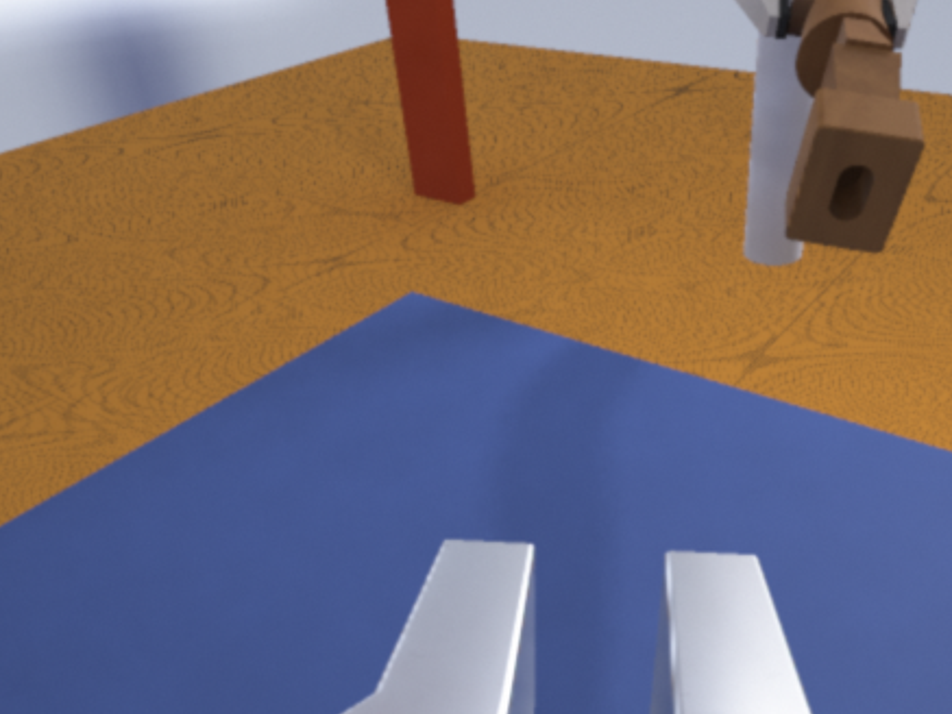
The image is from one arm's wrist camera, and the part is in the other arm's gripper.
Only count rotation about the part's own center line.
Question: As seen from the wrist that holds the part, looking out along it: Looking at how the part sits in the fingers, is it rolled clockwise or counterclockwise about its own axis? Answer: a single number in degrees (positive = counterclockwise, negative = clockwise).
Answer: 3
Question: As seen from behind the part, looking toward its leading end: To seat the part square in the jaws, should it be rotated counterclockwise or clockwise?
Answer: clockwise
